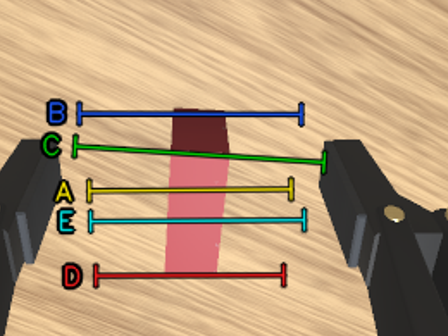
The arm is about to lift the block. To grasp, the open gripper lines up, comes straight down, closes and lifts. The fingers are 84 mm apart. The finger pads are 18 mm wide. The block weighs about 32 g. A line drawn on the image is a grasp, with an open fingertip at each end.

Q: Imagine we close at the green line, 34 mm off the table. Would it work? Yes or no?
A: No
